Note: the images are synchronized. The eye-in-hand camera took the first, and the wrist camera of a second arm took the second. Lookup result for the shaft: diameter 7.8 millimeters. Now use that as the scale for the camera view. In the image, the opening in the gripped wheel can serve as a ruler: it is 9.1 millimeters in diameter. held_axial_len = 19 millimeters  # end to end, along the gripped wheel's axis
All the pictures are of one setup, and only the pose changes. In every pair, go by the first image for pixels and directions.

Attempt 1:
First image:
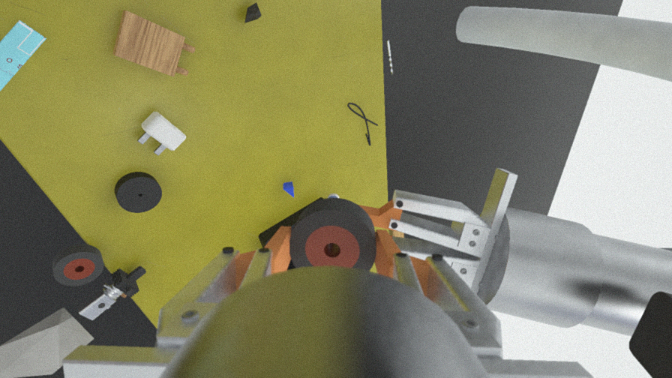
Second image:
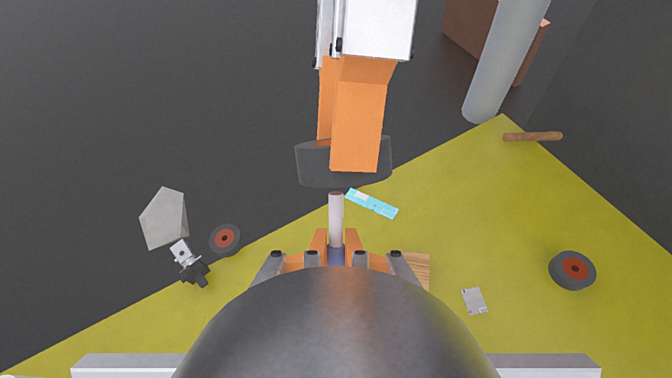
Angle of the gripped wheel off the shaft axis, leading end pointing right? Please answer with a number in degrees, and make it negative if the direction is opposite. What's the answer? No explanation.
+2
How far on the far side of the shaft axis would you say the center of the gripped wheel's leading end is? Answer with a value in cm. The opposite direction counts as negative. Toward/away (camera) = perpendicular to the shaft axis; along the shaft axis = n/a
-0.49
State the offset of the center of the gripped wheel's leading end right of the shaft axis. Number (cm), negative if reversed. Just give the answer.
+0.45
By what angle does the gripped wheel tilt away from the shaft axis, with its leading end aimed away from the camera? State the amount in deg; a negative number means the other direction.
-6

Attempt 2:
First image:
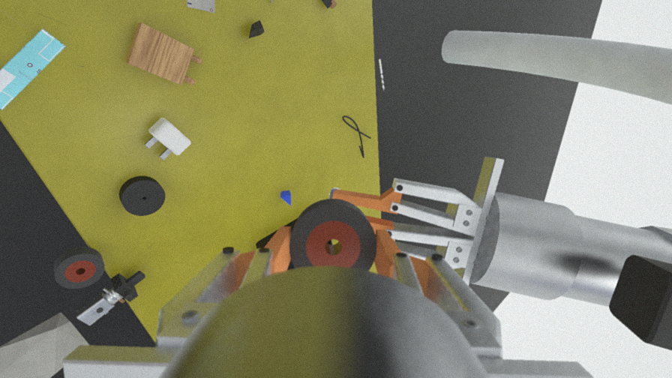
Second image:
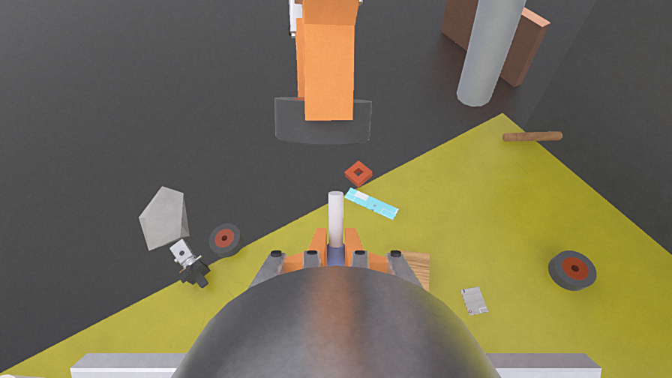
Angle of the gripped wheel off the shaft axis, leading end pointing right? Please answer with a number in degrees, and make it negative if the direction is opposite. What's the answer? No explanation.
-3
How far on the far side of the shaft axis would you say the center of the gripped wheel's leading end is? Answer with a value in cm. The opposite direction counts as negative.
+0.63
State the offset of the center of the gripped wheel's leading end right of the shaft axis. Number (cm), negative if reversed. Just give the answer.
-0.12
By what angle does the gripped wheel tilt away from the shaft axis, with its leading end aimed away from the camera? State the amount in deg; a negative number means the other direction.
+2

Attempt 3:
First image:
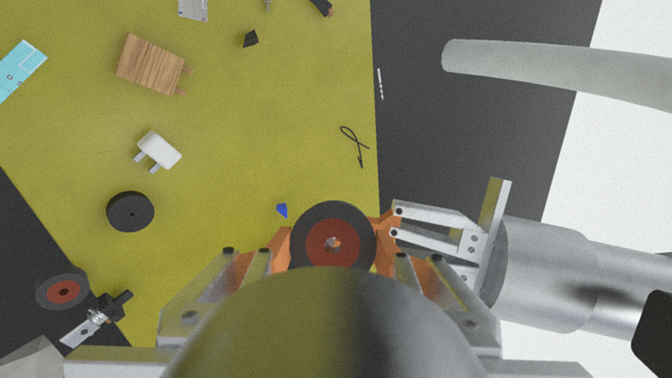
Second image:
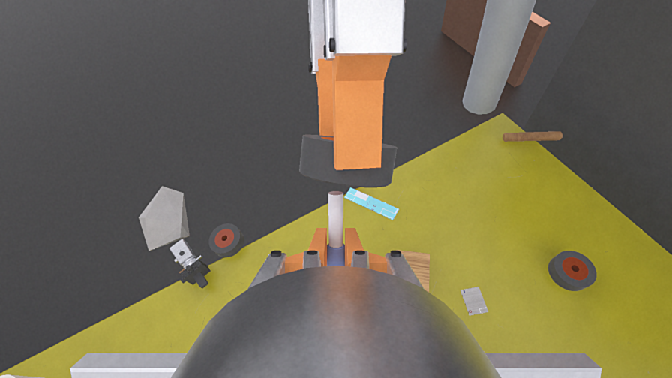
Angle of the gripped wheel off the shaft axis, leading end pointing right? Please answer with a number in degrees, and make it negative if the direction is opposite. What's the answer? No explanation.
+2
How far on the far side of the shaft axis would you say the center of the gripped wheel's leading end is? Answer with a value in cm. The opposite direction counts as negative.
-0.45
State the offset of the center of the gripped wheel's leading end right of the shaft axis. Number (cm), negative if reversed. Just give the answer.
+0.32
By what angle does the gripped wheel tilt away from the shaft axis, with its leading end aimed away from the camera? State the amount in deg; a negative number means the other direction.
+8
